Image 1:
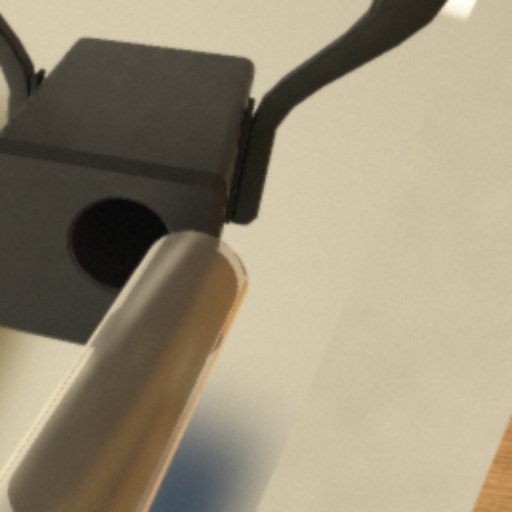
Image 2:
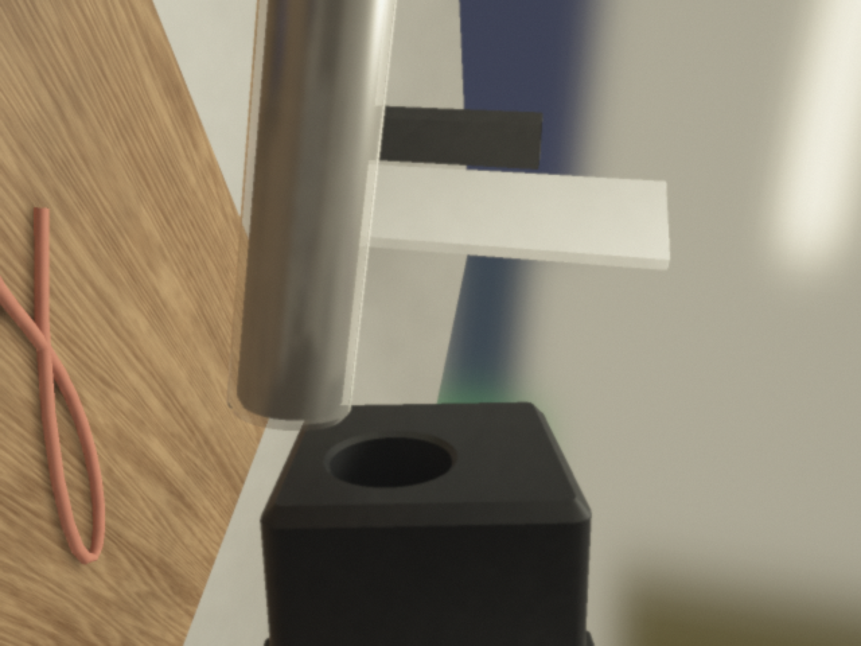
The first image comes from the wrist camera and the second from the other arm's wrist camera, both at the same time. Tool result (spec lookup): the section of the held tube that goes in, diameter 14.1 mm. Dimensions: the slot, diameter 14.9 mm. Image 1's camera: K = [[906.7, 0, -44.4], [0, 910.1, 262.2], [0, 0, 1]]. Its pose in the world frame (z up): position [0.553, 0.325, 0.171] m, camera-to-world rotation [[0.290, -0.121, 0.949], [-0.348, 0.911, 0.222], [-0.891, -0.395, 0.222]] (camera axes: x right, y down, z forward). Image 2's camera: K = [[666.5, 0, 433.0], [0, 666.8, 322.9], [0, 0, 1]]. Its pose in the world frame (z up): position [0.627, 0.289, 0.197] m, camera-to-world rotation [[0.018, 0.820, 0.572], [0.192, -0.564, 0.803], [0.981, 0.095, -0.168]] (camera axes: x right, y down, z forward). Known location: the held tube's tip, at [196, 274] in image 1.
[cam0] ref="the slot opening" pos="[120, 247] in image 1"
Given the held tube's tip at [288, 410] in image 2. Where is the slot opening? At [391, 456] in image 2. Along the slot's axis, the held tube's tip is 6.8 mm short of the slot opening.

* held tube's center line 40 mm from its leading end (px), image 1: [92, 460]
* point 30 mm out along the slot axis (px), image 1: [73, 360]
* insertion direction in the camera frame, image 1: [0.34, -0.47, 0.82]
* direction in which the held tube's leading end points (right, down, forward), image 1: [0.47, -0.47, 0.75]
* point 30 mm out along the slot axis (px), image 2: [383, 206]
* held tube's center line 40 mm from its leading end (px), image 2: [323, 49]
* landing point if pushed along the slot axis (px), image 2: [292, 464]
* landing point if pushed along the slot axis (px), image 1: [202, 251]
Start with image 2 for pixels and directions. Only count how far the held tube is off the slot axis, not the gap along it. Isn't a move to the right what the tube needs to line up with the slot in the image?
Yes
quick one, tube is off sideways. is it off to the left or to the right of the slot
to the left
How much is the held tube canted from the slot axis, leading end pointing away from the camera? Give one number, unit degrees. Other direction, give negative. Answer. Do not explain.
-1
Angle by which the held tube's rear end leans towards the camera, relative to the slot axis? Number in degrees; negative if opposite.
-1
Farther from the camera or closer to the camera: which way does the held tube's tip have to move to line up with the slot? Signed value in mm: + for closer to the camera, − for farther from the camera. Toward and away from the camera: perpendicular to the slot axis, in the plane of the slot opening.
0
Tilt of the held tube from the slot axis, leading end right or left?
left
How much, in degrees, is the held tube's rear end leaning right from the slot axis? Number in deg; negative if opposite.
8
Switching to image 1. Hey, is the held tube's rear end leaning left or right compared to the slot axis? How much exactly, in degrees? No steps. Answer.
left, 8°
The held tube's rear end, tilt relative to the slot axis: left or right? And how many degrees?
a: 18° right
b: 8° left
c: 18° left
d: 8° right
b
